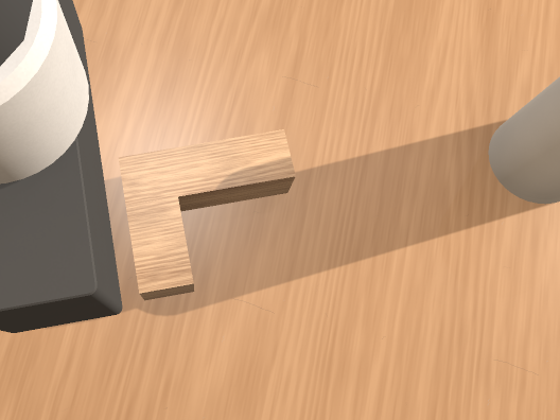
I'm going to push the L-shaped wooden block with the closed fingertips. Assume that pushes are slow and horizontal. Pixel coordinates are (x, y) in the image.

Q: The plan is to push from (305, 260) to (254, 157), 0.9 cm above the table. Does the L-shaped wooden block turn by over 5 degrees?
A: Yes
